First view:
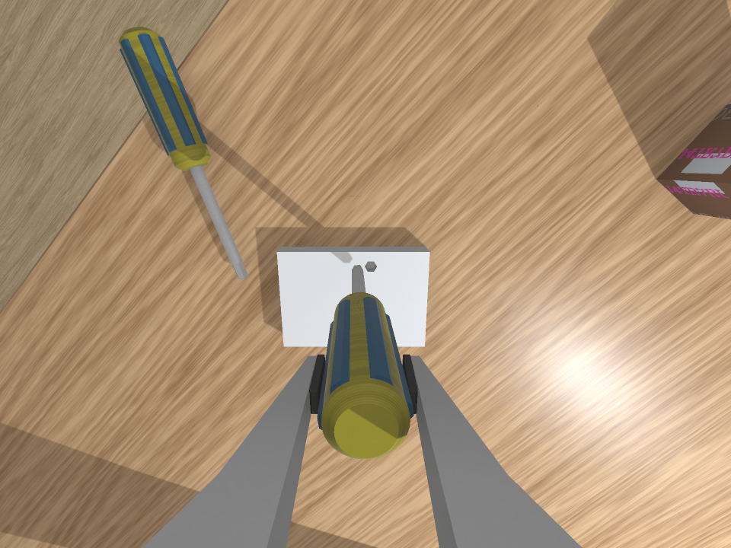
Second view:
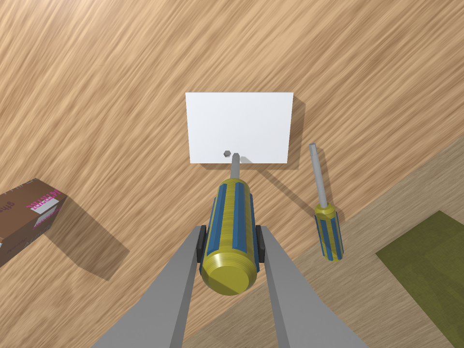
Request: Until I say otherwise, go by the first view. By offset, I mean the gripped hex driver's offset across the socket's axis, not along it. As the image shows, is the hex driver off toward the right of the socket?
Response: No
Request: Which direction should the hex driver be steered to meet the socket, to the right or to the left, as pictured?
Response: It should be steered to the right.
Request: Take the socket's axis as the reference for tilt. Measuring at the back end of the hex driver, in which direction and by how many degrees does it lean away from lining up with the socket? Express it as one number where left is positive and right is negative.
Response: -2°
